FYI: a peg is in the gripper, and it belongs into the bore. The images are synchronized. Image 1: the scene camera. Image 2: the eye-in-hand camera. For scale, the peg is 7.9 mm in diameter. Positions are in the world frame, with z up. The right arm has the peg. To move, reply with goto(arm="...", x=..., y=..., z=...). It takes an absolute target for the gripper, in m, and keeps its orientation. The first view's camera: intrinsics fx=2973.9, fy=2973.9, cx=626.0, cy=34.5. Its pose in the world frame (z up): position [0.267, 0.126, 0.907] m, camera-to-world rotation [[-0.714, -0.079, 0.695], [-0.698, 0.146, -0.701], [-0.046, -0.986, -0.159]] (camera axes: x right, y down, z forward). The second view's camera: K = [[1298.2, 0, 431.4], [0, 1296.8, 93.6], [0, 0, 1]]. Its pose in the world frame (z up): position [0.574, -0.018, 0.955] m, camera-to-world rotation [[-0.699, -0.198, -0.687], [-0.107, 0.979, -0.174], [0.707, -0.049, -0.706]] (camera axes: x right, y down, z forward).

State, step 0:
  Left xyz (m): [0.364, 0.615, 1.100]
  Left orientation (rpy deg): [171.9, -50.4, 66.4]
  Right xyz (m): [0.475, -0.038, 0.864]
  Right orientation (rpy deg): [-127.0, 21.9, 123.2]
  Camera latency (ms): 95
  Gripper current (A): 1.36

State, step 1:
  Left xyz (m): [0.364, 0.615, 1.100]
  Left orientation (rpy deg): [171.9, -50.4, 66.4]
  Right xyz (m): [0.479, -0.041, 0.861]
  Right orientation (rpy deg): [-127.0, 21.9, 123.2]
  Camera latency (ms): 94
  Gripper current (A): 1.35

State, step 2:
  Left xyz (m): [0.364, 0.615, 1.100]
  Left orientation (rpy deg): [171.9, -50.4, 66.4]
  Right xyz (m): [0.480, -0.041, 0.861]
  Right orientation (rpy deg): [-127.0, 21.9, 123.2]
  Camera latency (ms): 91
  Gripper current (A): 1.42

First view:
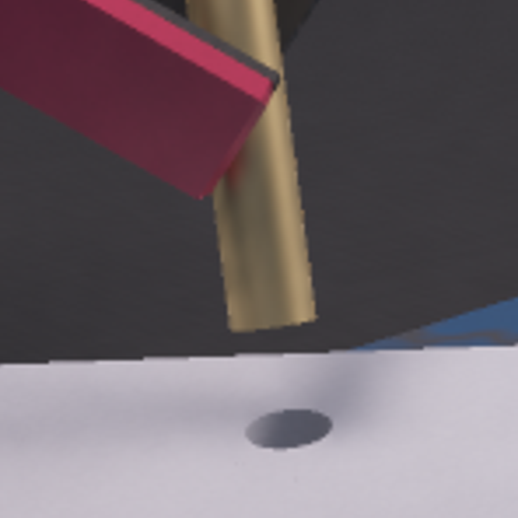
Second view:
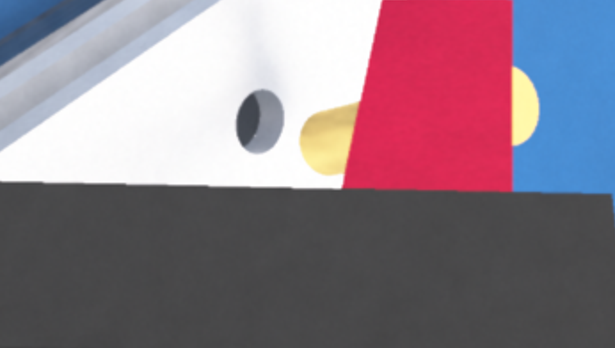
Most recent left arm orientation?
[171.9, -50.4, 66.4]

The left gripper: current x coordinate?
0.364 m

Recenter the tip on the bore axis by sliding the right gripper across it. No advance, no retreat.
goto(arm="right", x=0.481, y=-0.042, z=0.861)
